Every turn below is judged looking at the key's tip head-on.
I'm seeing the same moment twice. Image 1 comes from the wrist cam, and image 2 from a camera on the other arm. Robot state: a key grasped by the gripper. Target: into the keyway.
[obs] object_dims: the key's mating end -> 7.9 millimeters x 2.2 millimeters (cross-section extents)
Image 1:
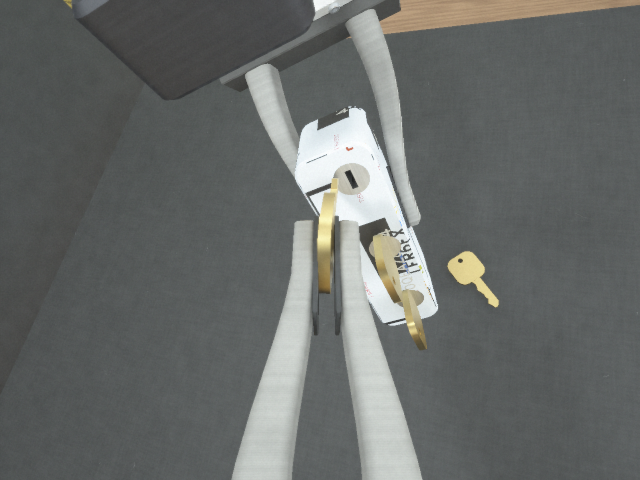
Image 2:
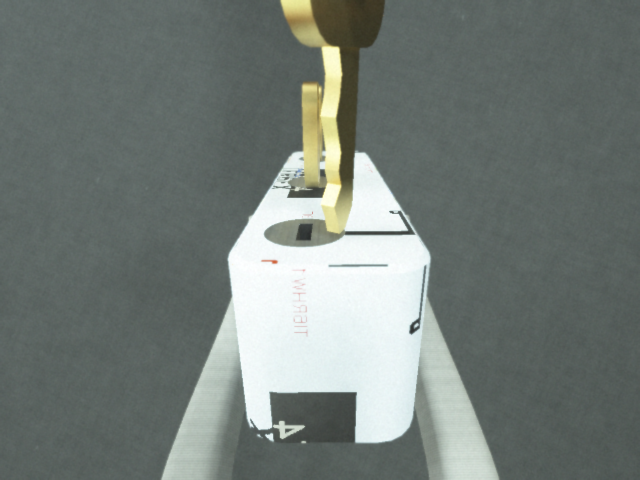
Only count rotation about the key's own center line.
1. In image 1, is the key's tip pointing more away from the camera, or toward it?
Away
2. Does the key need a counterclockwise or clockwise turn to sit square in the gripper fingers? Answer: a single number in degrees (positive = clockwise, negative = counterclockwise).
0
